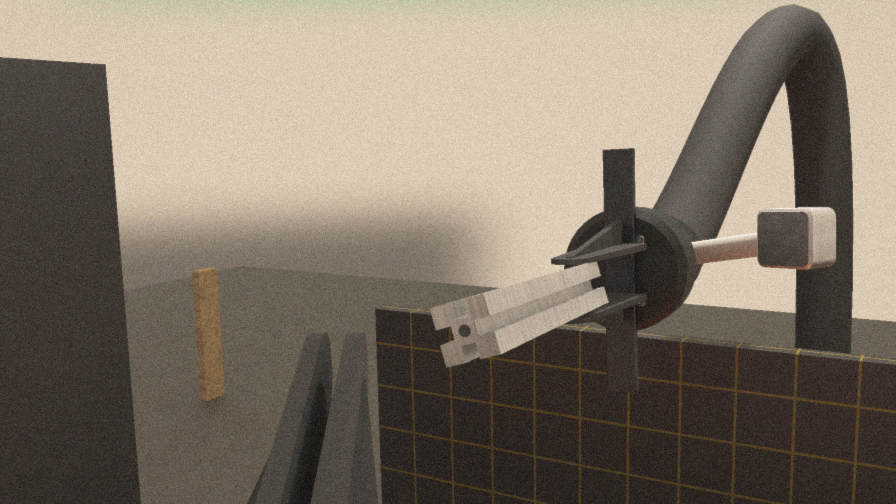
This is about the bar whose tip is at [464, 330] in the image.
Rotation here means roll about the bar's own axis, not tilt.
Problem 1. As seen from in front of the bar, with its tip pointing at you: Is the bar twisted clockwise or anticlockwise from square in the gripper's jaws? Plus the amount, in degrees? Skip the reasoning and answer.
16 degrees anticlockwise
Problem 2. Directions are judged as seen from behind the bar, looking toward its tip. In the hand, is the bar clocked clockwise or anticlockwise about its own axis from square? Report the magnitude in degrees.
16 degrees clockwise
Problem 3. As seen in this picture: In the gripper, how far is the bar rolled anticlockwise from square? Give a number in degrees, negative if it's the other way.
16
